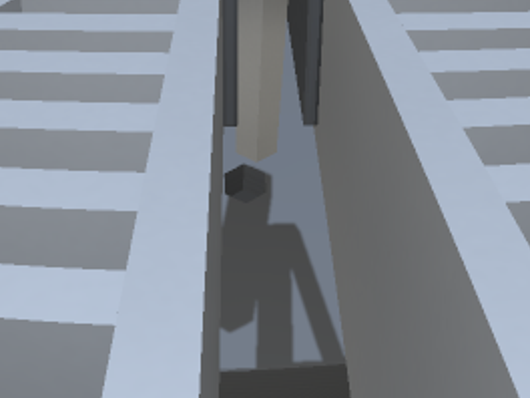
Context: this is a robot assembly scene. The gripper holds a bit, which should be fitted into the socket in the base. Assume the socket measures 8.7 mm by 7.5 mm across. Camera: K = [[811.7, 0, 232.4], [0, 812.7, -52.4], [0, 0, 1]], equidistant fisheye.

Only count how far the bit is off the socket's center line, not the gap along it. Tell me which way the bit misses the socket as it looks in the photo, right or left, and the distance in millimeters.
Right, 1.7 millimeters
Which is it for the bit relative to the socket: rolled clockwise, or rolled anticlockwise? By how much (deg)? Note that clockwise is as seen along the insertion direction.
3° clockwise
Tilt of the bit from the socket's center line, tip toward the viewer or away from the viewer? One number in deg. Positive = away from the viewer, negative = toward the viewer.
0
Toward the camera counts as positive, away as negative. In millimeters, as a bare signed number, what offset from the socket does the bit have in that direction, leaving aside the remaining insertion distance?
-3.0
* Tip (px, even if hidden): [255, 144]
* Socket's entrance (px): [245, 183]
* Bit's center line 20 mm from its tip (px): [258, 75]
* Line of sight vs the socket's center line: 30°
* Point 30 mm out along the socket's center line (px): [247, 84]
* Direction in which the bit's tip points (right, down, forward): [0.00, 0.73, 0.68]
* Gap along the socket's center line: 8.7 mm
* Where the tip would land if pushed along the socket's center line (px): [254, 169]
